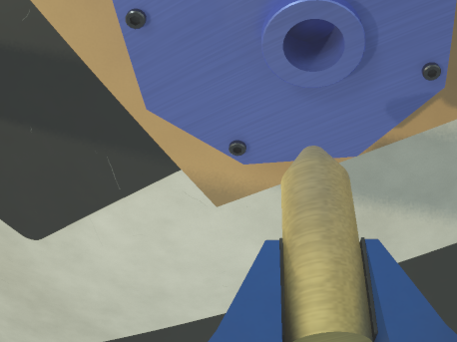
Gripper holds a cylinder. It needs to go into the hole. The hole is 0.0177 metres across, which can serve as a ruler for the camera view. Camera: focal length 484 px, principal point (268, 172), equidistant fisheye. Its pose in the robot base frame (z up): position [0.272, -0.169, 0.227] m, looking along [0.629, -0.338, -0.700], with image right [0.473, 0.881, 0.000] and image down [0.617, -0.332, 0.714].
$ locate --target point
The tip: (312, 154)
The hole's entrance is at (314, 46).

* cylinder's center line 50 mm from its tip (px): (327, 325)
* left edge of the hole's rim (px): (283, 49)
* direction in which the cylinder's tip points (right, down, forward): [0.00, -0.71, 0.70]
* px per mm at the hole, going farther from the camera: 3.0
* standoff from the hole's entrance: 2.56 cm
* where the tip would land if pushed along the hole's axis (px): (307, 97)
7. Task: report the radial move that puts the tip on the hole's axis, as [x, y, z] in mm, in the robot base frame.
[-15.7, 9.7, 0.0]
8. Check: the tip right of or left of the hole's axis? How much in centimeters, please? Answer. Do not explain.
left, 0.39 cm
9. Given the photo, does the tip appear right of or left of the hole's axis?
left
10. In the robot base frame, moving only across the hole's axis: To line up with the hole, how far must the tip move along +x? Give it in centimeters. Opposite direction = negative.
-1.57
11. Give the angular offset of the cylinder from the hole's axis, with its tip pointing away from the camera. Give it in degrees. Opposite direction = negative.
0
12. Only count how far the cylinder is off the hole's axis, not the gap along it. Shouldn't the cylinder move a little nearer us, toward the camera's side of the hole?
Yes
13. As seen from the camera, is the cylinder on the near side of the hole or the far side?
far
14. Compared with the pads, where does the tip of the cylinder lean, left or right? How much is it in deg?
0°
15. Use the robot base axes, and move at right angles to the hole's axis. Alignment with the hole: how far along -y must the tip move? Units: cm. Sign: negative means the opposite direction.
-0.97
